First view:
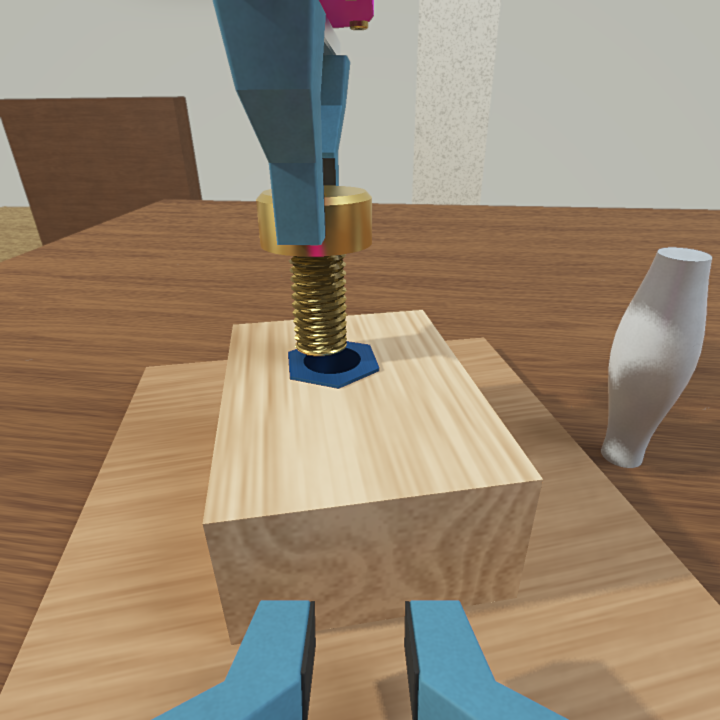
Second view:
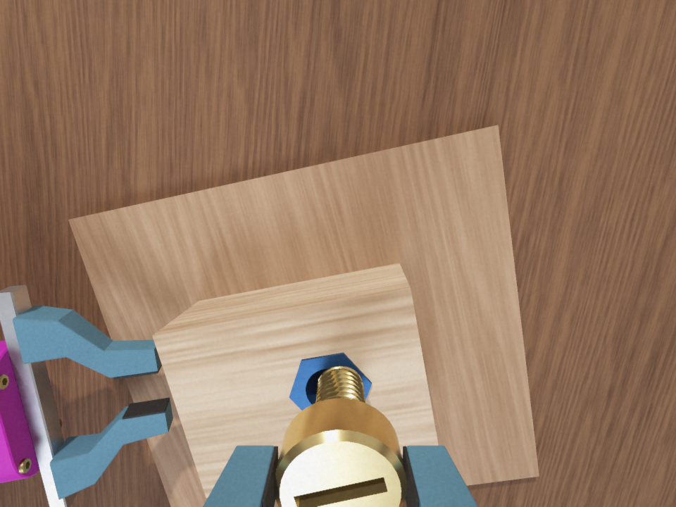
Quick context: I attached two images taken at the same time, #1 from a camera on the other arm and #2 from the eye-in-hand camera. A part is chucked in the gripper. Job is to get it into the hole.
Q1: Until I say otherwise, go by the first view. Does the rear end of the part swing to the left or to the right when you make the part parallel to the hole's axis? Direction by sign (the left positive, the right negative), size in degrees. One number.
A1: 1
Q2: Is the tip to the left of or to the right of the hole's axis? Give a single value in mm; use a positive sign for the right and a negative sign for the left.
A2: -3.0
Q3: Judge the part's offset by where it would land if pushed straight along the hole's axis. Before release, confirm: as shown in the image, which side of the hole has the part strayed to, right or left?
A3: Left
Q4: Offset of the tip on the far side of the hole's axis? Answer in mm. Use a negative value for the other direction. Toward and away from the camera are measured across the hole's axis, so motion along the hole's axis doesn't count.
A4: 4.3
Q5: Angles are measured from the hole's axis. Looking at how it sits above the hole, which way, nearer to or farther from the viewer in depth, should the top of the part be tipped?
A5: Toward the viewer
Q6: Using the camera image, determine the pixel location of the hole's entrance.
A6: (332, 359)
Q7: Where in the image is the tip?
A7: (321, 346)
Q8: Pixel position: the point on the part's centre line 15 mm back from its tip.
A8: (319, 298)
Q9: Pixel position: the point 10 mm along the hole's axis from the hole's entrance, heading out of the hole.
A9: (330, 328)
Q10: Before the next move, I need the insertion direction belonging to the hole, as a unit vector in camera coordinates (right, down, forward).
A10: [0.01, 0.88, 0.48]
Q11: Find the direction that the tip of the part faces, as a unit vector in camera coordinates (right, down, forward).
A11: [0.01, 0.90, 0.43]
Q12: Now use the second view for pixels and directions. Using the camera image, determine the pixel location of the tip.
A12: (340, 385)
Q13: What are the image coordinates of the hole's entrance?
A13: (329, 391)
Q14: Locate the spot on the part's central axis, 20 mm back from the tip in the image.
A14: (340, 423)
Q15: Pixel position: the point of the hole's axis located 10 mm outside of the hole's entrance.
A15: (327, 408)
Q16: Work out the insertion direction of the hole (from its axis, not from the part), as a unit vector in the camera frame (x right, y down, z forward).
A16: [0.06, -0.22, 0.97]
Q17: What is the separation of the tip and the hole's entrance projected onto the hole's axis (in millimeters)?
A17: 2.5
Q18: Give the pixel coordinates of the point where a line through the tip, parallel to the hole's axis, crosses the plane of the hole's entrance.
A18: (340, 382)
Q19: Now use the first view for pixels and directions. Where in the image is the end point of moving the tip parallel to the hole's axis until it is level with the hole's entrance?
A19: (321, 353)
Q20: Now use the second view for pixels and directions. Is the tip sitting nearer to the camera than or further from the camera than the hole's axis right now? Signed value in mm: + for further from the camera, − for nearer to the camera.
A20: -4.0
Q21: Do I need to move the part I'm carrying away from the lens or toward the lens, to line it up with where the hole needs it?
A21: I need to move it away from the lens.
